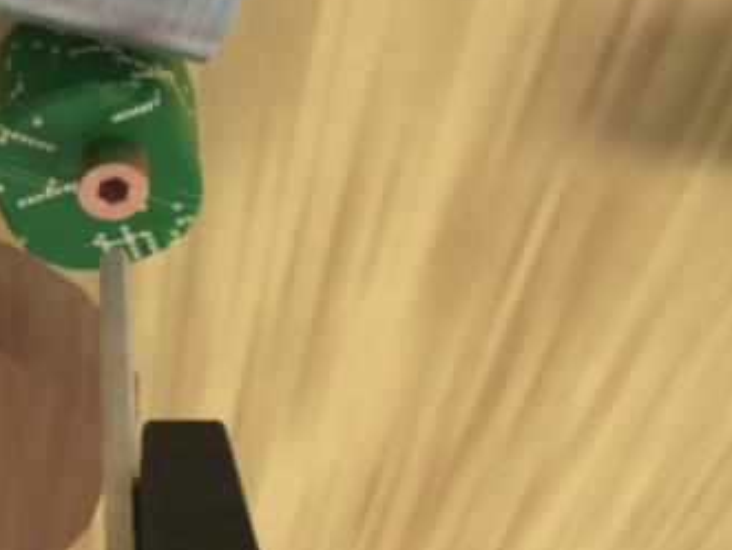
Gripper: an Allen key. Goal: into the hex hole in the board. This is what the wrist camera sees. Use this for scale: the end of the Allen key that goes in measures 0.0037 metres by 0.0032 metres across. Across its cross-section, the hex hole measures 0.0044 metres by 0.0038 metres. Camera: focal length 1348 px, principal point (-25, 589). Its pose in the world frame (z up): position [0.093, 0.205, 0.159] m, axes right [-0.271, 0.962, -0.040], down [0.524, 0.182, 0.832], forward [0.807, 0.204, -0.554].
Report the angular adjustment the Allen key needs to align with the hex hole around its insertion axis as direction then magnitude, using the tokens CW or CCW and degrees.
CCW 22.6
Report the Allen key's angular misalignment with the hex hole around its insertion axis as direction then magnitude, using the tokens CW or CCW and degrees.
CW 22.6
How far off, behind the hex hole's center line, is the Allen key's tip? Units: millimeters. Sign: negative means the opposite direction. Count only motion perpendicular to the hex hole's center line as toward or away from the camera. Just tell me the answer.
0.0
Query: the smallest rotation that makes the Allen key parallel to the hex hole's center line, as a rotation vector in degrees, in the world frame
[-1, 2, 0]
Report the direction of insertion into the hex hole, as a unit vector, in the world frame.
[0.00, 0.00, -1.00]
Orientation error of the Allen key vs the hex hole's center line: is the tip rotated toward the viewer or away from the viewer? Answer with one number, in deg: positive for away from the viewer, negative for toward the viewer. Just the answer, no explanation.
2.6
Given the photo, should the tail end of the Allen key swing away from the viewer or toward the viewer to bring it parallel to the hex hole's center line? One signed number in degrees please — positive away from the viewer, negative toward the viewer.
2.6
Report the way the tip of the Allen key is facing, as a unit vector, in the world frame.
[0.04, 0.01, -1.00]
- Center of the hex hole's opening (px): (113, 192)
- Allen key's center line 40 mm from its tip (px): (122, 517)
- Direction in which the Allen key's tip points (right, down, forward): [0.04, -0.81, 0.59]
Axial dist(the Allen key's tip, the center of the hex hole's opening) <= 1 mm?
No
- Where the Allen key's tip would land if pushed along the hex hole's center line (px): (112, 192)
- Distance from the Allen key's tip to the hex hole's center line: 0.0 mm
